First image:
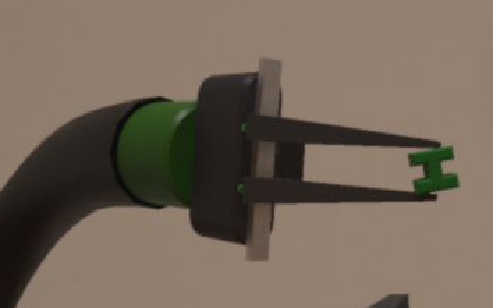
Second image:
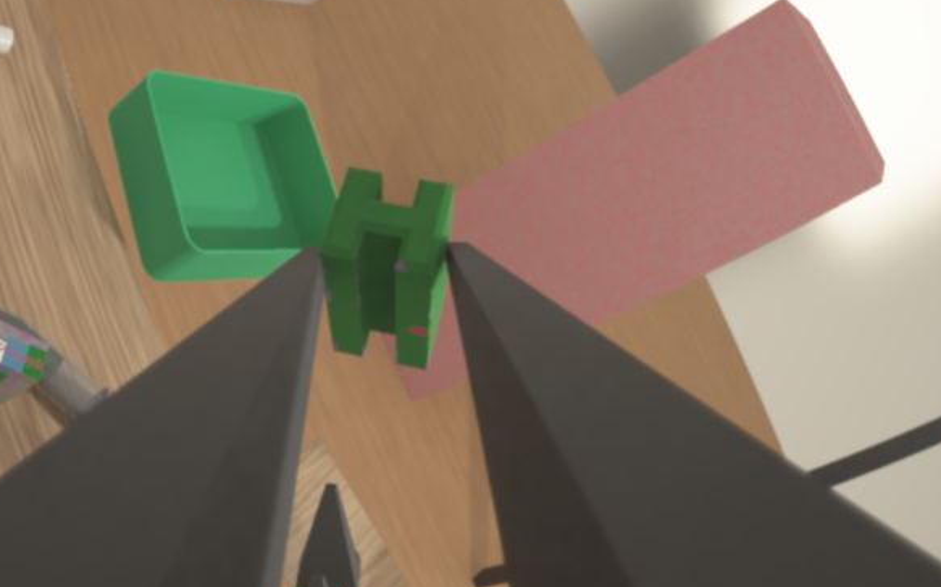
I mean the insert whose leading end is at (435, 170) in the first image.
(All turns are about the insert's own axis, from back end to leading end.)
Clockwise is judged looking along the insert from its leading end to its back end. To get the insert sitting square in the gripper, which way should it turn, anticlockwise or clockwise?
clockwise
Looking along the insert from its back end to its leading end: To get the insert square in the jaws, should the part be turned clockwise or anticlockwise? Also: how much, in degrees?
anticlockwise, 15 degrees
